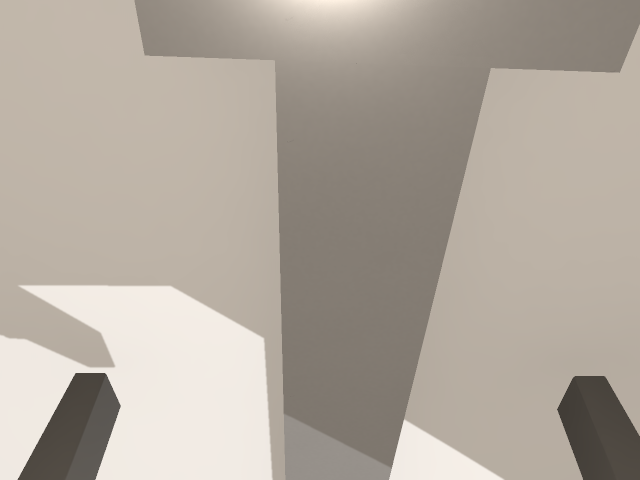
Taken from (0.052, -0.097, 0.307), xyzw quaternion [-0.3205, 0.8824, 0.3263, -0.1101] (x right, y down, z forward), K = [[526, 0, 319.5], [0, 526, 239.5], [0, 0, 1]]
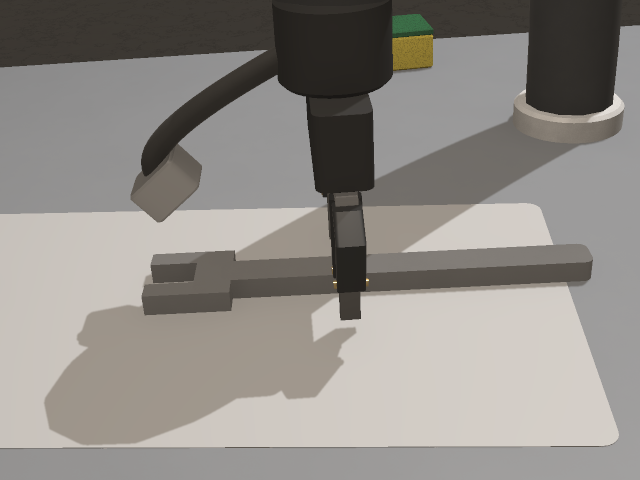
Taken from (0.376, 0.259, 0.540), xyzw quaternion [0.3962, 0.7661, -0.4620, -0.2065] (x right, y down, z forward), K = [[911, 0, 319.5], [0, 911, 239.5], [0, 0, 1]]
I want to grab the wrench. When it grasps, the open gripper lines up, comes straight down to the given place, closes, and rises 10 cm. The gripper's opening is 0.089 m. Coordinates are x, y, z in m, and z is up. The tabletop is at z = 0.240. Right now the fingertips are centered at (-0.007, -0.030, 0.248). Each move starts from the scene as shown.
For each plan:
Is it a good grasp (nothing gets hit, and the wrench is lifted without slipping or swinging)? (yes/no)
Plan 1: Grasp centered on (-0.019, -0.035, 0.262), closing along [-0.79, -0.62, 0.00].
no
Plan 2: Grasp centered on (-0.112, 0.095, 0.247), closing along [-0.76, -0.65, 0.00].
no
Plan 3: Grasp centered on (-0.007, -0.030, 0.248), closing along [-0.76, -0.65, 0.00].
yes
